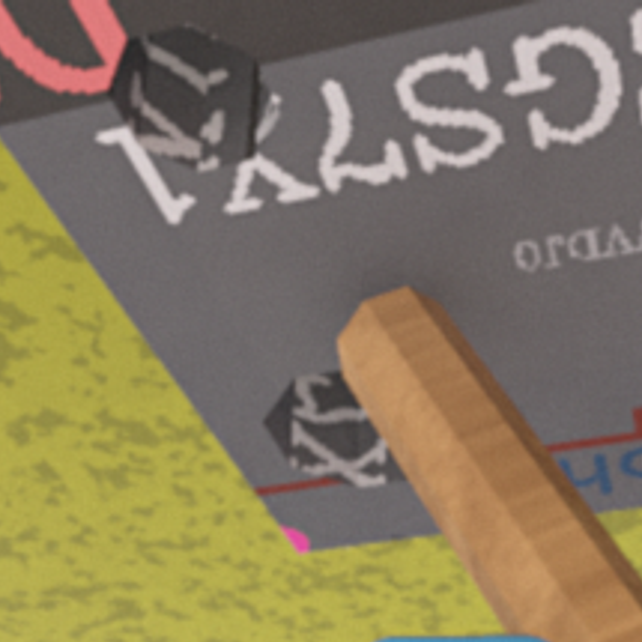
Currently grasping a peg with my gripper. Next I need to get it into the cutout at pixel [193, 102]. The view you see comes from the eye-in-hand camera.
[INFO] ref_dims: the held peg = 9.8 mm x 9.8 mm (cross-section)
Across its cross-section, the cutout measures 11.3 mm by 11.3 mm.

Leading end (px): (391, 339)
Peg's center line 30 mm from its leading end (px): (552, 575)
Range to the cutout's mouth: 9.6 cm
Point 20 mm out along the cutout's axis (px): (168, 323)
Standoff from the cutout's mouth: 2.6 mm
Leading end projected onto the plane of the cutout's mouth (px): (391, 316)

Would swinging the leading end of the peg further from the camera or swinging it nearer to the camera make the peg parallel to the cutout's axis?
Nearer

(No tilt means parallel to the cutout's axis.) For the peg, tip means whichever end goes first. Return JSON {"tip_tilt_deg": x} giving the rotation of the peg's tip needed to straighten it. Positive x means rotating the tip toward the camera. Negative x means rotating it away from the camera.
{"tip_tilt_deg": 15}

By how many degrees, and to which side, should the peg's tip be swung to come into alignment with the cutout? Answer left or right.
23 degrees, right

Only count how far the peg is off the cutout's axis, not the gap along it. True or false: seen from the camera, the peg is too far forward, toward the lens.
False

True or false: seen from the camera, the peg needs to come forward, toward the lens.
True
